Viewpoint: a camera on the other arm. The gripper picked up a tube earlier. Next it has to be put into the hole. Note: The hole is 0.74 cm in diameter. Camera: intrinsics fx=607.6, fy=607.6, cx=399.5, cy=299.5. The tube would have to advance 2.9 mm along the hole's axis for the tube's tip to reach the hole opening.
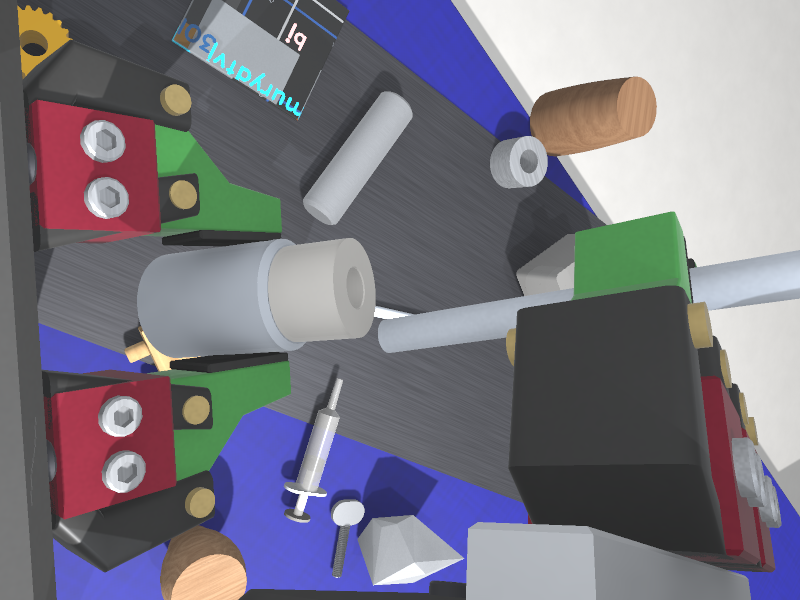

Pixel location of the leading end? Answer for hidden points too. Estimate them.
[387, 336]

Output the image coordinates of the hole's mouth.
[355, 287]

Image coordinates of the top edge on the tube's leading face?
[384, 319]

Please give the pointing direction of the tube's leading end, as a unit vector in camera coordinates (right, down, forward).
[-0.84, 0.16, 0.52]

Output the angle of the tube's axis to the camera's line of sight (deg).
57.0

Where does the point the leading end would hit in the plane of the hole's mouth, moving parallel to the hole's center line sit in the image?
[373, 337]

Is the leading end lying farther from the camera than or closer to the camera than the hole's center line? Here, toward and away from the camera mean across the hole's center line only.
farther

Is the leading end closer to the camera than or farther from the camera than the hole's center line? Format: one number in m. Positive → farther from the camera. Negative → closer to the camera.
0.0059

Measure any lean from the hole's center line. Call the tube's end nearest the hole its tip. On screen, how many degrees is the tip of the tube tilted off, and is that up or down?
4.3°, down

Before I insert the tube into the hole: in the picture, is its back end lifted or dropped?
Lifted

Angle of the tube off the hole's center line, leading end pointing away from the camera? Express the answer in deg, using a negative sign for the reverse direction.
11.2

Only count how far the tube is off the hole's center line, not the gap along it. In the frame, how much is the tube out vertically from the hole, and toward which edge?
9.3 mm, toward the bottom edge

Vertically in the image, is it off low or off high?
Low
